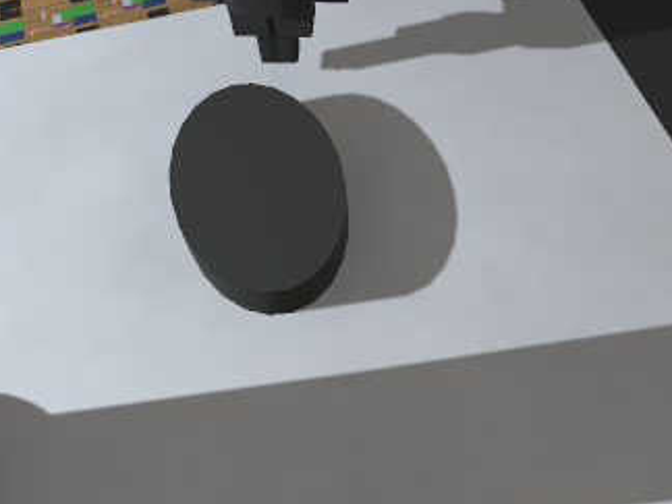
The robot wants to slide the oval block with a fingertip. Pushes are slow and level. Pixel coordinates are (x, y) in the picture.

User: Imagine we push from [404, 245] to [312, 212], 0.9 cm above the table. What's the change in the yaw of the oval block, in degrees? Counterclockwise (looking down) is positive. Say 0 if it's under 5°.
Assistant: 0
